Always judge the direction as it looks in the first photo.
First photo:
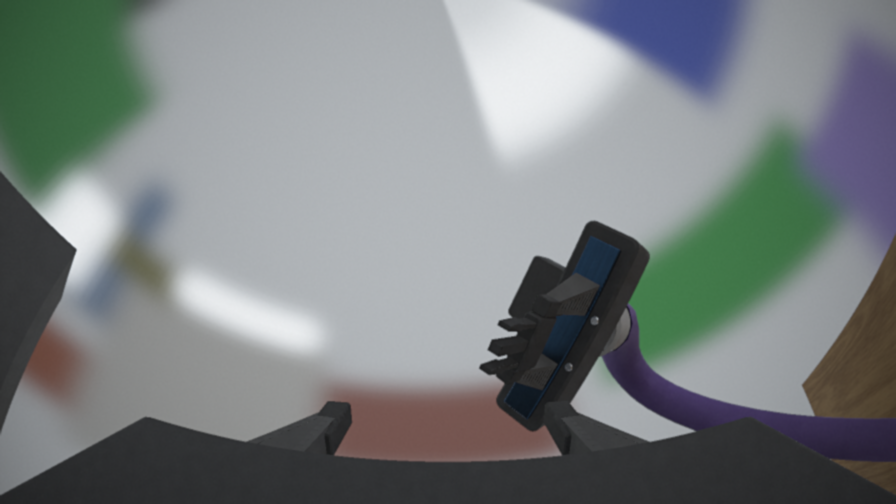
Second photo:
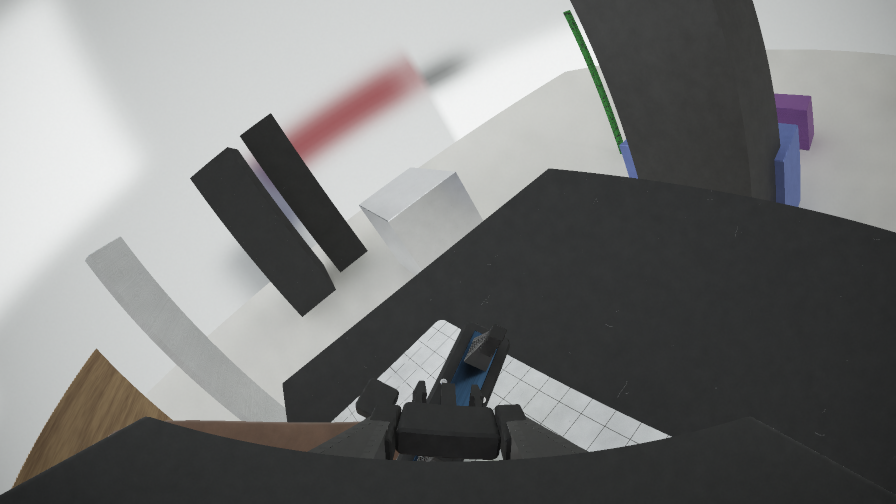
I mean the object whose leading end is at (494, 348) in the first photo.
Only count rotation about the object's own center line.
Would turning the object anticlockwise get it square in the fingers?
no
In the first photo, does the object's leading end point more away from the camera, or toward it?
toward
